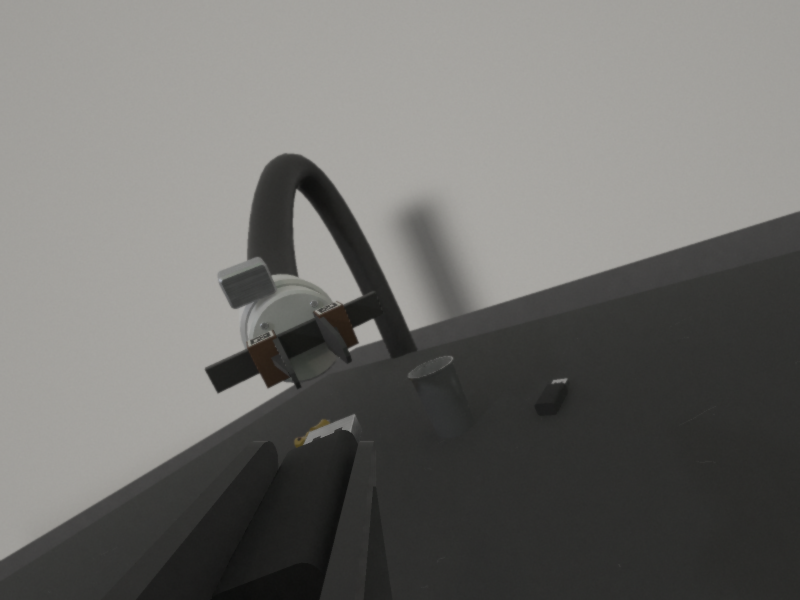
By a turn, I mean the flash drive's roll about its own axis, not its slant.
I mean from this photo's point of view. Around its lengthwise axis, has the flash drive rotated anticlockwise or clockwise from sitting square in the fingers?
anticlockwise
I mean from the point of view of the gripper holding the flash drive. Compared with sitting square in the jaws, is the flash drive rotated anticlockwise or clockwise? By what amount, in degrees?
anticlockwise, 23°
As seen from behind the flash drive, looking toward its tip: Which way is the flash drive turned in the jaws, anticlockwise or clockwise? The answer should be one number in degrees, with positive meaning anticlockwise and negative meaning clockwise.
23
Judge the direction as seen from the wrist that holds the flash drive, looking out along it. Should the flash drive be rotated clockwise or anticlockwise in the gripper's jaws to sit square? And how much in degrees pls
clockwise, 23°
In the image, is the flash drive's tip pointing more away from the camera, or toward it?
away
